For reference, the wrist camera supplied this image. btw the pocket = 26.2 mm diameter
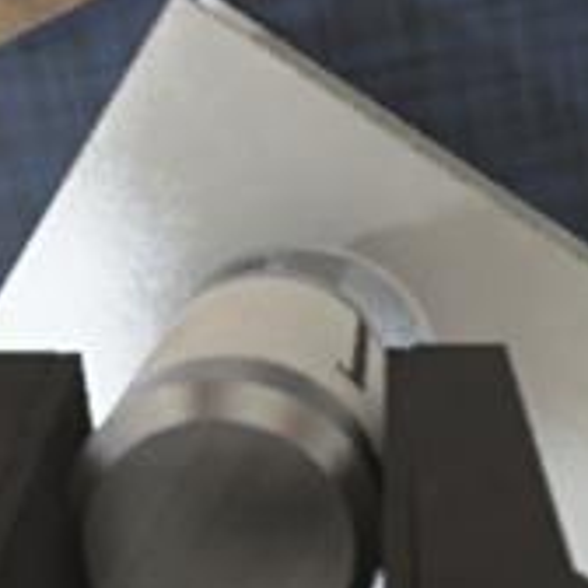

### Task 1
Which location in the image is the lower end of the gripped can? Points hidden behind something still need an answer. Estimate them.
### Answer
[275, 377]

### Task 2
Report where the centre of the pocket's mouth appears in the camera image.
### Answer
[303, 377]

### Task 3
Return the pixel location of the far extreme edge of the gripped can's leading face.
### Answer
[251, 461]

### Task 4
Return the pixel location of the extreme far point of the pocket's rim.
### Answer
[270, 490]

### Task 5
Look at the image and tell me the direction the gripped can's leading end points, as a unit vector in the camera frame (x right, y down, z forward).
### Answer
[0.00, -0.29, 0.96]

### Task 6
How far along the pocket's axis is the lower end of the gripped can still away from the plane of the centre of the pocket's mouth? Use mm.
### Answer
12.1 mm

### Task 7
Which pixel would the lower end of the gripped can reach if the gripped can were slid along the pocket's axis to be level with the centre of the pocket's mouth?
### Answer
[285, 345]

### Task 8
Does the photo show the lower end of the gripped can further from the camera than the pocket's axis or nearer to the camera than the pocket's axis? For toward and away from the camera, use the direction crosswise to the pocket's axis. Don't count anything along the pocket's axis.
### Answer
Nearer

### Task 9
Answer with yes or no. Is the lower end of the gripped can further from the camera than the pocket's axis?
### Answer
No

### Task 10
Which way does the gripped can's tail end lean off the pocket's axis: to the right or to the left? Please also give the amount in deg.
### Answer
0.0°
